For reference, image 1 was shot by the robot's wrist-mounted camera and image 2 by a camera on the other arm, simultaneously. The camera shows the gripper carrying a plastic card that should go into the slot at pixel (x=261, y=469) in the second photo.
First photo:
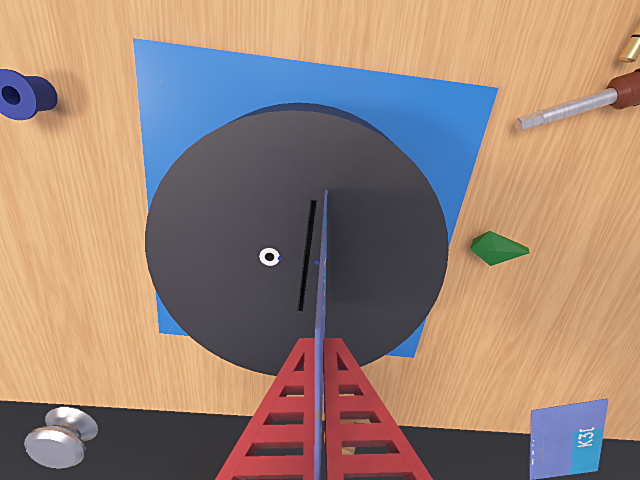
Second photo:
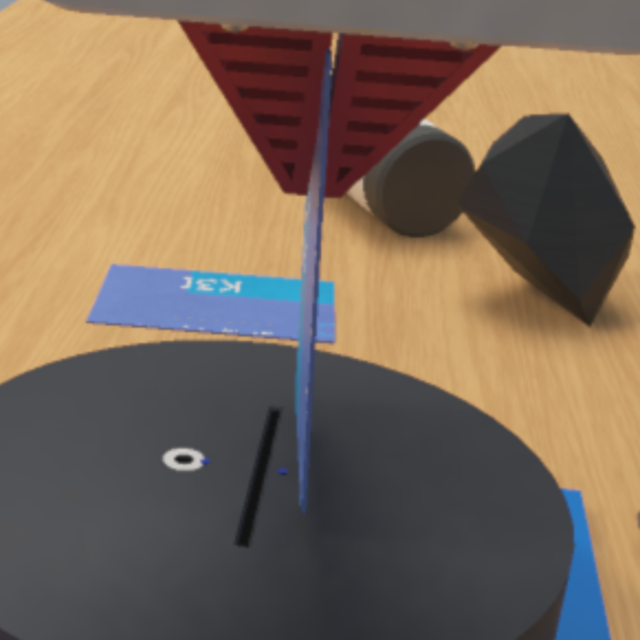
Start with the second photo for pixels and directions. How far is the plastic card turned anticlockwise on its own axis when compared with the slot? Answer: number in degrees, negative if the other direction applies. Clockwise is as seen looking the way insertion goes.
7
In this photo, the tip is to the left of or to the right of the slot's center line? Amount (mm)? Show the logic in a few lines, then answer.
Tip at (300, 447), slot at (261, 469)
Gap along the axis ≈ 2.5 mm
Pushed straight in, it lands at (299, 458)
Its miss has a component of 36.9 px to the right
Scale that way ≈ 4.83 px/mm
Offset = 36.9 / 4.83 = 7.6 mm
=> 7.6 mm right
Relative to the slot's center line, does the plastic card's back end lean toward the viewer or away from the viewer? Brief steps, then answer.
If it were straight, the plastic card would be seen about 60° from end-on
It's seen about 63° from end-on
Its back end leans 63 - 60 = 3° away from the viewer, so its tip points toward the viewer
=> away
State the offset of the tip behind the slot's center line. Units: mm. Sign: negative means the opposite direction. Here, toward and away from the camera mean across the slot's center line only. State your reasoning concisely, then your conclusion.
The second photo: tip at (300, 447), slot at (261, 469)
The first photo: tip at (325, 252), slot at (306, 260)
Let g be the gap along the axis, d the offset away from the second photo's camera, and s the offset to the right in the second photo
s ≈ 7.6 mm
In the second photo it looks 5.2 mm out along the axis: 0.86 g + 0.52 d - 0.01 s = 5.2
In the first photo it looks -4.2 mm out along the axis: 0.49 g - 0.87 d - 0.02 s = -4.2
Solving: g = 2.5 mm, d = 6.0 mm
=> 6.0
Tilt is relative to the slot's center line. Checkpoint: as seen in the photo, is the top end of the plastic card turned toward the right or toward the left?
left
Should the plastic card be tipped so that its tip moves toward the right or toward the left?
Its tip should move toward the left.
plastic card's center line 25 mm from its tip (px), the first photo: (324, 282)
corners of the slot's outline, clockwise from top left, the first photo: (311, 202), (316, 202), (302, 311), (298, 311)
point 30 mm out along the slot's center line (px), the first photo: (303, 302)
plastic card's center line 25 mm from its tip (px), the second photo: (306, 337)
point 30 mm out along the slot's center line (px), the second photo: (271, 338)
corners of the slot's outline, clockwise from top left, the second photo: (271, 408), (280, 409), (248, 544), (237, 542)
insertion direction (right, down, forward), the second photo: [-0.04, 0.90, 0.43]
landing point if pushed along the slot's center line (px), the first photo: (325, 249)
